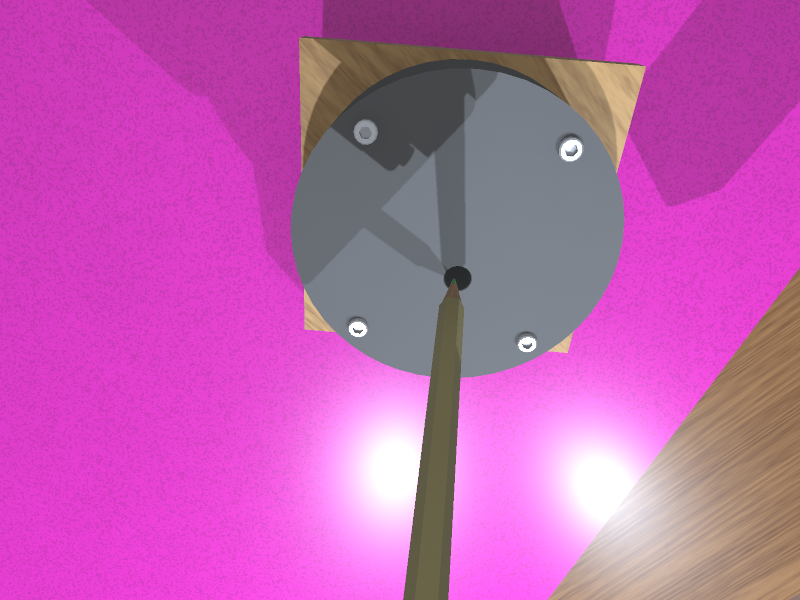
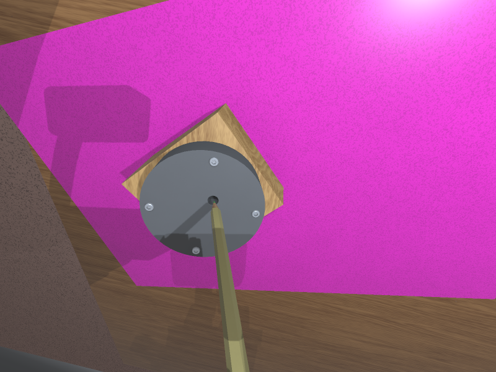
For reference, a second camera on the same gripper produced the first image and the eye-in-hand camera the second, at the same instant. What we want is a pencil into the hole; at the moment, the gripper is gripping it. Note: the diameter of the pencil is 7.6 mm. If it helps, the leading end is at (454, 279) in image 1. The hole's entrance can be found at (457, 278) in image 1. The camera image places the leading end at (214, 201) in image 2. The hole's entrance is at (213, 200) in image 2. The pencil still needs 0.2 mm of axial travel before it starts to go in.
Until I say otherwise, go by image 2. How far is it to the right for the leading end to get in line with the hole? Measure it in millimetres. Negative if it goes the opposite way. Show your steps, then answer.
Leading end at (214, 201), hole at (213, 200)
Gap along the axis ≈ 0.2 mm
Pushed straight in, it lands at (214, 201)
Its miss has a component of 1.2 px to the right
Scale that way ≈ 1.22 px/mm
Offset = 1.2 / 1.22 = 1.0 mm
Answer: -1.0

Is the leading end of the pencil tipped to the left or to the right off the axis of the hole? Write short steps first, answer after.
Leading end at (214, 201)
50 mm back along its center line: (219, 240)
If it were straight, that would be at (209, 240)
The difference has a component of 9.5 px to the right
At about 1.61 px/mm, that's 9.5 / 1.61 = 5.9 mm
Its tail end leans asin(5.9 / 50) = 7° that way, so its leading end points to the left
Answer: left

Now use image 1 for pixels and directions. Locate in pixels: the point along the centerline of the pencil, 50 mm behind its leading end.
(444, 386)

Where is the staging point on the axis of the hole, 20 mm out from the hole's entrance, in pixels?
(460, 309)

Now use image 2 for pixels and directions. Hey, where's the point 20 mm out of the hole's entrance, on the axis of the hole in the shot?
(211, 213)

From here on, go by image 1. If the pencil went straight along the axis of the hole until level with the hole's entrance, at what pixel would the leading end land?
(454, 279)
